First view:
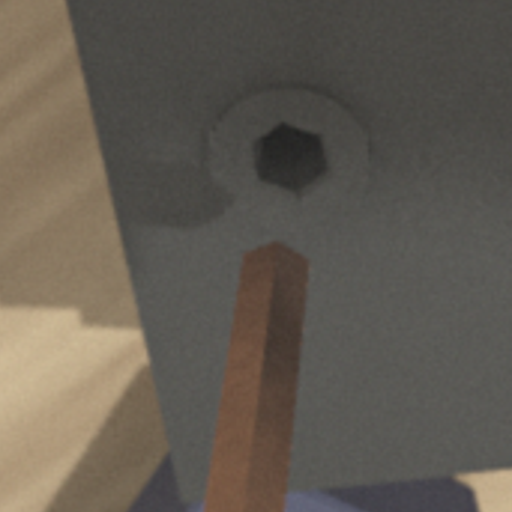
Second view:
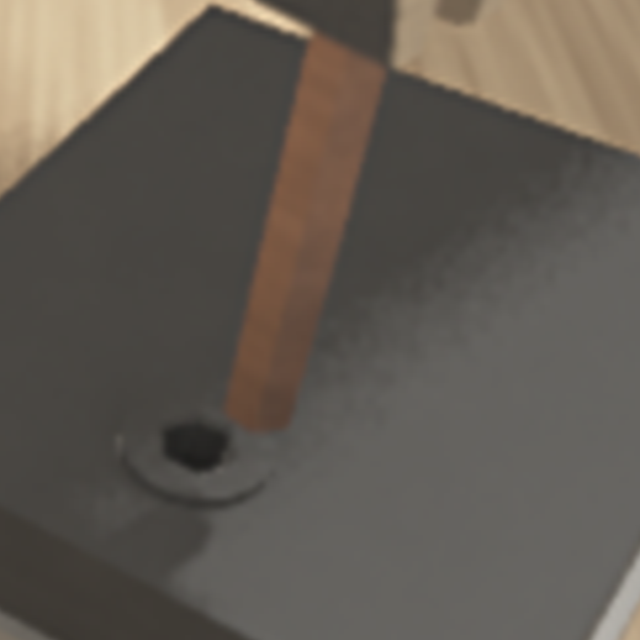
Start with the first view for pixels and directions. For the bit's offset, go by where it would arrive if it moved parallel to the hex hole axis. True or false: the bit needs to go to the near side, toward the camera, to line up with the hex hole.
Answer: True
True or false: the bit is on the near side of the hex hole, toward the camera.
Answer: False
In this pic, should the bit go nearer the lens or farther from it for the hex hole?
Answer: Nearer
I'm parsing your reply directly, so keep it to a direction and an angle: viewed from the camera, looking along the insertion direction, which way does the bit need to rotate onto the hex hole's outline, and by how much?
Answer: counterclockwise 14°
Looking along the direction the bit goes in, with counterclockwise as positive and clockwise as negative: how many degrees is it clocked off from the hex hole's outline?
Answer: -14°
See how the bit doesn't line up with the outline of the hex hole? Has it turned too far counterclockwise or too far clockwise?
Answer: clockwise
